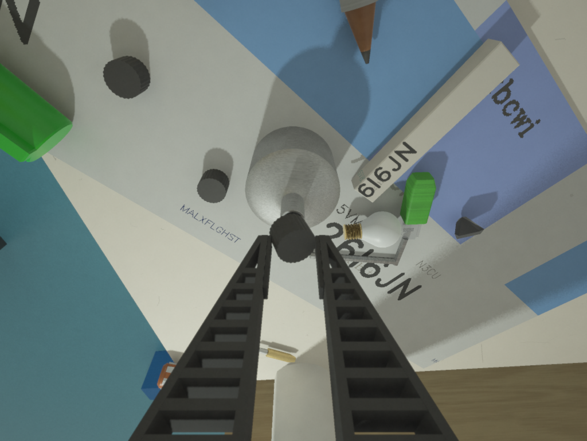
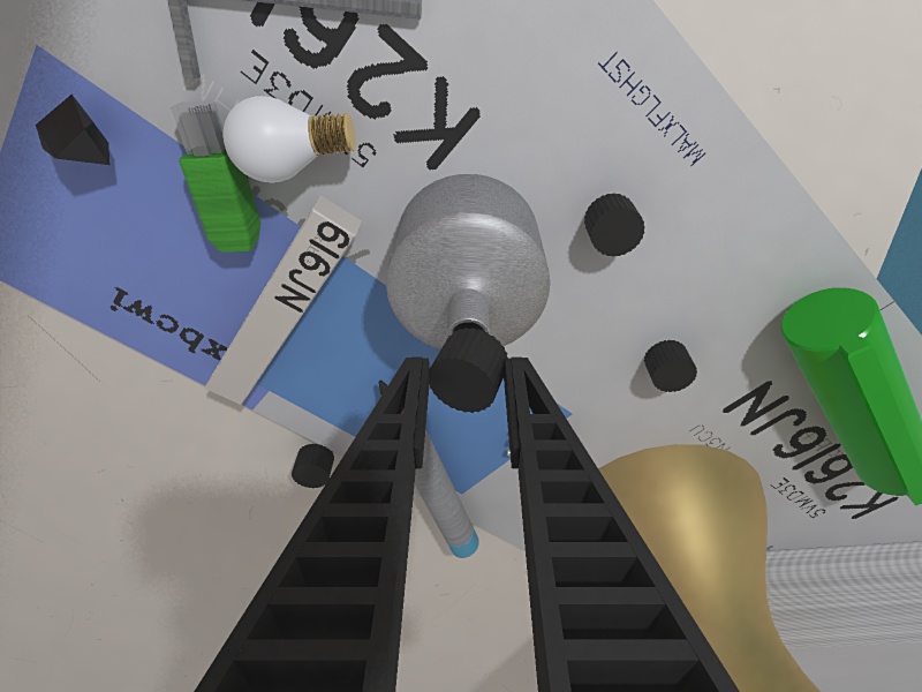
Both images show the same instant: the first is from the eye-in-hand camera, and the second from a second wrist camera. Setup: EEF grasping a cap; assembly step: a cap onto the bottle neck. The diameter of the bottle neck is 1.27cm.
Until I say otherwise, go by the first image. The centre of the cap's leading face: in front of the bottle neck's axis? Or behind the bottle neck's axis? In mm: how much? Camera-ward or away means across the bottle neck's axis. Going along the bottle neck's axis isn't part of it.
In front, 0.3 mm

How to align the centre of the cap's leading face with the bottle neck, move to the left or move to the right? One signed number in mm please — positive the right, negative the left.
2.2

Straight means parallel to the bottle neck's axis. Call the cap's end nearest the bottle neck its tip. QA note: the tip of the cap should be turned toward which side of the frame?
Right

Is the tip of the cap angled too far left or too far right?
Too far left
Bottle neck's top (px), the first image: (292, 220)
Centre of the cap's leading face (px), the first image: (287, 230)
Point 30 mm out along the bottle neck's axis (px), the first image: (292, 261)
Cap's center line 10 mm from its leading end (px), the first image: (294, 242)
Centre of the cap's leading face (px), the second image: (476, 355)
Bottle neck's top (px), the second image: (468, 336)
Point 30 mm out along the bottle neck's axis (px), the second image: (468, 408)
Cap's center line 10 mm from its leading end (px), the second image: (464, 378)
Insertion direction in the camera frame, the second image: [0.00, -0.59, 0.81]
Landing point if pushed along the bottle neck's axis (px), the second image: (475, 337)
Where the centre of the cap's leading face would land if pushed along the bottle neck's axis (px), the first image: (288, 219)

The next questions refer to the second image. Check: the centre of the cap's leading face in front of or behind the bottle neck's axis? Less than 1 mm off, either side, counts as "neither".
neither
